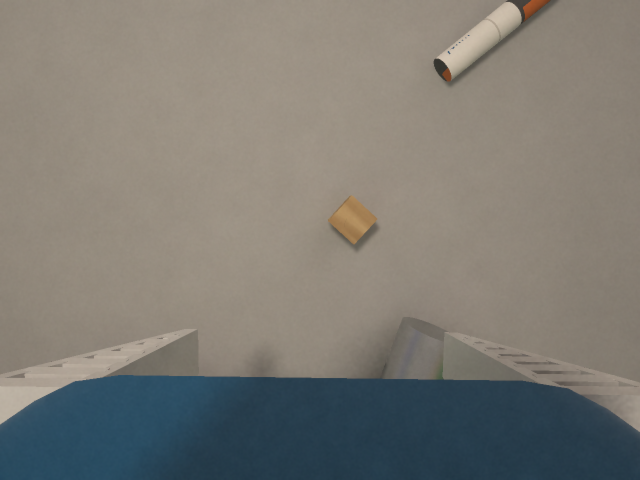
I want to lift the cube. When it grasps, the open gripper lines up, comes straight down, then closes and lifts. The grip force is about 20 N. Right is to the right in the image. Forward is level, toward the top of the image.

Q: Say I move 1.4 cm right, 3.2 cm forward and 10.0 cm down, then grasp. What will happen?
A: It slips out as the fingers close.

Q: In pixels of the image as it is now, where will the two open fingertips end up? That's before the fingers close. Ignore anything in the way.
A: (272, 238) and (417, 240)

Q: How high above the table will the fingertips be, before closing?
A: 1.4 cm

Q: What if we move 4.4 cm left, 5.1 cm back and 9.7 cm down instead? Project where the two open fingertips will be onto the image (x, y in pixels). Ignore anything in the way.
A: (179, 370) and (322, 372)

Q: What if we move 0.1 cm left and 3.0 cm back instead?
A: (198, 428) and (438, 432)
